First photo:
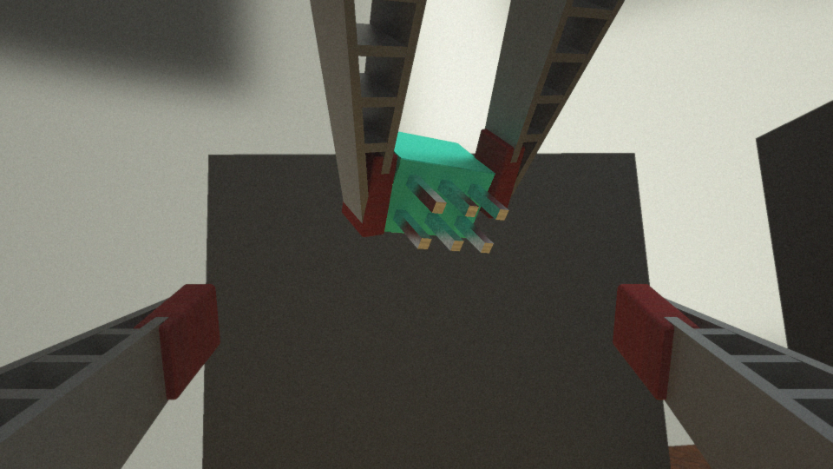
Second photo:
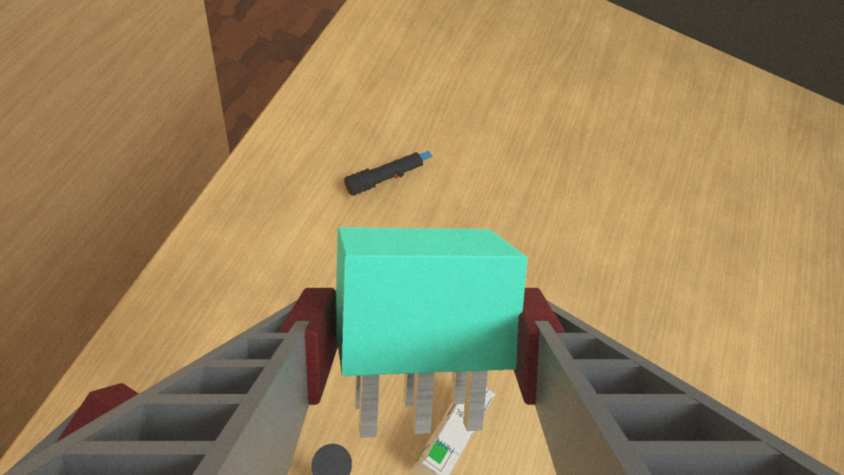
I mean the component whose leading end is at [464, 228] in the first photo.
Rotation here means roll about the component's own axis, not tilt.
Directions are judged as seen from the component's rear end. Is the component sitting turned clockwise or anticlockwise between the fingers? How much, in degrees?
Anticlockwise, 11°
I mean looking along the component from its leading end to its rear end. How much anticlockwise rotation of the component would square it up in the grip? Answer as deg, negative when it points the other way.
+11
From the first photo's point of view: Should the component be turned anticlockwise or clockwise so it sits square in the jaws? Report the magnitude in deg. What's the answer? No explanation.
Anticlockwise, 11°
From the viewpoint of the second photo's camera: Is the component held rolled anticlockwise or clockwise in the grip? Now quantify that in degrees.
Anticlockwise, 11°
